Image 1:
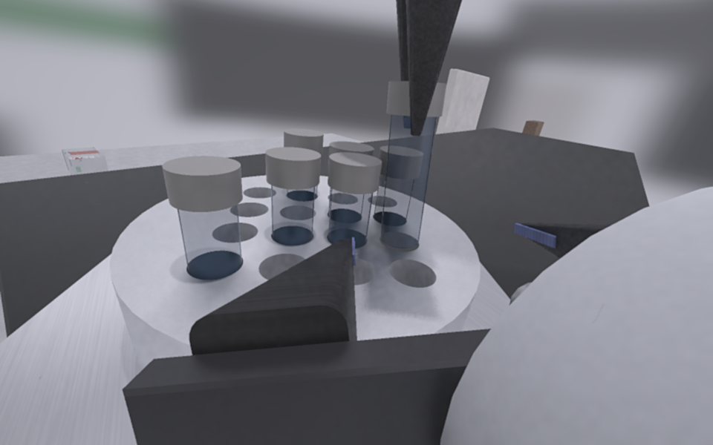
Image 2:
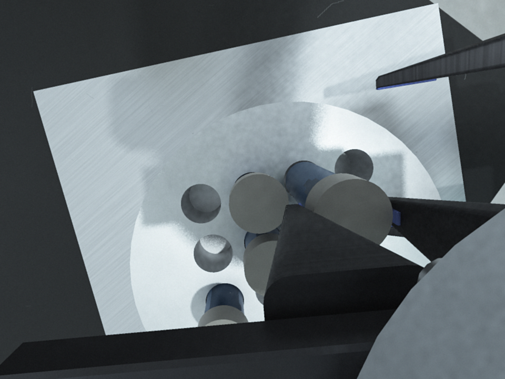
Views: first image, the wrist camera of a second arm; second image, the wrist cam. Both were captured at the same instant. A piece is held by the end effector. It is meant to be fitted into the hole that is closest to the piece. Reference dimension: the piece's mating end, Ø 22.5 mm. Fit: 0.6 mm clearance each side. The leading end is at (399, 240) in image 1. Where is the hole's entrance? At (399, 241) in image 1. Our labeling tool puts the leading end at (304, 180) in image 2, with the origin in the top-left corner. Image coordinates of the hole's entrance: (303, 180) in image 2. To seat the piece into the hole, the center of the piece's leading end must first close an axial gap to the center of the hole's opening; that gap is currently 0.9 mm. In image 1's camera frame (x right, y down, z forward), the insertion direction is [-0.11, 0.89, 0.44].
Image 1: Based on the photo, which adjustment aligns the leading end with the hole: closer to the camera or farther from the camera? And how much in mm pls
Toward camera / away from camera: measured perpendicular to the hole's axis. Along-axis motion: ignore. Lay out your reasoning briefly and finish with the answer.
Image 1: leading end at (399, 240), hole at (399, 241)
Image 2: leading end at (304, 180), hole at (303, 180)
Let g be the gap along the axis, d the offset away from image 1's camera, and s the offset to the right in image 1
s ≈ 0.0 mm
In image 1 it looks 0.7 mm out along the axis: 0.88 g + 0.47 d = 0.7
In image 2 it looks 0.5 mm out along the axis: 0.23 g - 0.94 d - 0.25 s = 0.5
Solving: g = 1.0 mm, d = -0.3 mm
Final answer: farther, 0.3 mm

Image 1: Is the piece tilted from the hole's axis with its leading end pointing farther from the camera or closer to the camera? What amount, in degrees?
closer, 1°

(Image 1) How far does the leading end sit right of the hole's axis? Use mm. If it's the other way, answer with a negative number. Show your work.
Leading end at (399, 240), hole at (399, 241)
Gap along the axis ≈ 0.9 mm
Pushed straight in, it lands at (399, 241)
Its miss has a component of 0.0 px left
Scale that way ≈ 1.71 px/mm
Offset = 0.0 / 1.71 = 0.0 mm
Final answer: 0.0

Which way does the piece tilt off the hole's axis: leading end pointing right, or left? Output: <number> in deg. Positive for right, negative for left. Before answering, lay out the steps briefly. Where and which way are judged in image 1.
Leading end at (399, 240)
50 mm back along its center line: (409, 154)
If it were straight, that would be at (416, 156)
The difference has a component of 7.2 px left
At about 1.95 px/mm, that's 7.2 / 1.95 = 3.7 mm
Its rear end leans asin(3.7 / 50) = 4° that way, so its leading end points right
Final answer: 4

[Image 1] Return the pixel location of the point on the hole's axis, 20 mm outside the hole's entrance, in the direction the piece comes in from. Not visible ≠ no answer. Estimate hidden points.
(405, 210)

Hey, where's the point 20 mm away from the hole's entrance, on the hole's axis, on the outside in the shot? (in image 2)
(311, 183)

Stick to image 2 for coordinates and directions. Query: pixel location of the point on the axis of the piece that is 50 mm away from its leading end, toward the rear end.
(326, 197)

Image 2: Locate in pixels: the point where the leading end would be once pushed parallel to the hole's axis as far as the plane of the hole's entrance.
(303, 180)
